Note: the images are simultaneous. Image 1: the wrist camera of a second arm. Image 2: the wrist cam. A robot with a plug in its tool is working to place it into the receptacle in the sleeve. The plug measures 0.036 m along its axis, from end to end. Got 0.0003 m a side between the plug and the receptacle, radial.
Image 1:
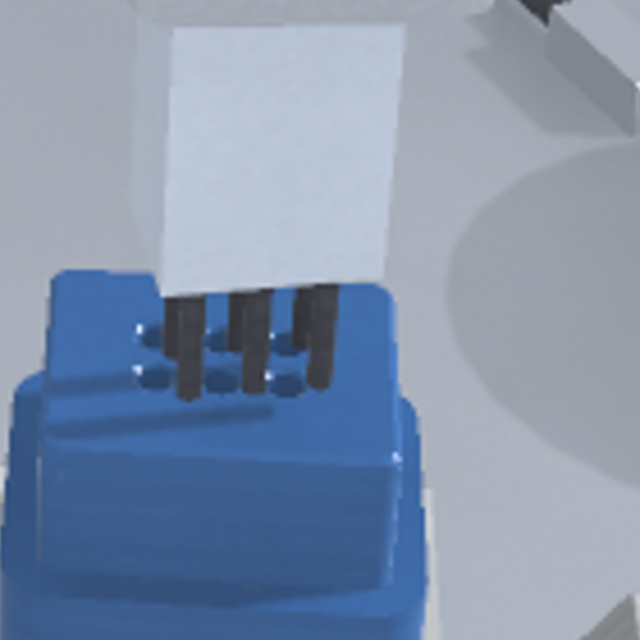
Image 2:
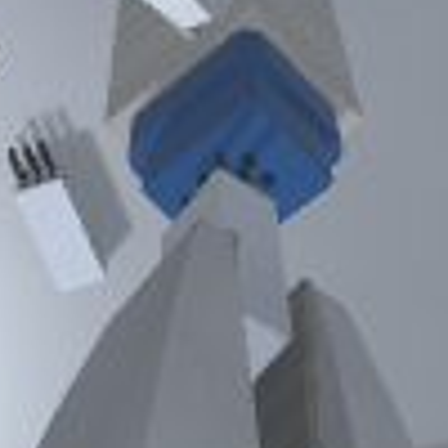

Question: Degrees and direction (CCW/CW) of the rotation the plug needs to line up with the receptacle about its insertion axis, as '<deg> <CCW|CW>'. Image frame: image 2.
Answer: 13 CW
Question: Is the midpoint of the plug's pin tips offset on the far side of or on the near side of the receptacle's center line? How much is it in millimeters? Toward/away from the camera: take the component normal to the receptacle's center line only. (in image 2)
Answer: near side, 1.2 mm
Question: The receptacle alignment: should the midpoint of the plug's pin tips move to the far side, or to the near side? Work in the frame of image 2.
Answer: far side
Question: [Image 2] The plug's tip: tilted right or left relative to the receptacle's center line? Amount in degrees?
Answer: 0 deg
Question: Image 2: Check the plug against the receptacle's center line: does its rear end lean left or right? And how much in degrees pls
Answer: 0 deg
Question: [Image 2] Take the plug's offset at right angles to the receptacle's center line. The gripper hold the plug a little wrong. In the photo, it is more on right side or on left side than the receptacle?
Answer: Left side
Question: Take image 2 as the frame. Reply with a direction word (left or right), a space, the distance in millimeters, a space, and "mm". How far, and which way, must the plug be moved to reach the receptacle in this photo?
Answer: right 2.6 mm
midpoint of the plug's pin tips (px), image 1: (246, 367)
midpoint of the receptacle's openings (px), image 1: (220, 359)
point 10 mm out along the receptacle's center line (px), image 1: (229, 209)
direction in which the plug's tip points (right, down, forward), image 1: [0.02, 0.84, 0.54]
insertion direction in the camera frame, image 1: [0.03, 0.83, 0.55]
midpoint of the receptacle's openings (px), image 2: (237, 186)
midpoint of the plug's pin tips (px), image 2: (215, 185)
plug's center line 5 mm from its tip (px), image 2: (216, 205)
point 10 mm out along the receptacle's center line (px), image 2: (239, 227)
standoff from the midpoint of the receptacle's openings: 1.6 mm
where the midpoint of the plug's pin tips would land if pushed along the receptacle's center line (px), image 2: (215, 179)
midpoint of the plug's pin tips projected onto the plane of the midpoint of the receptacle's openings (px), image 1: (244, 390)
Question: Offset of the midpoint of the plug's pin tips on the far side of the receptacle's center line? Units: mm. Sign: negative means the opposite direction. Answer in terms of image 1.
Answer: -2.5
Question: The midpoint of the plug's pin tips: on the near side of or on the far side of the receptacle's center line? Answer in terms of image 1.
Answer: near side
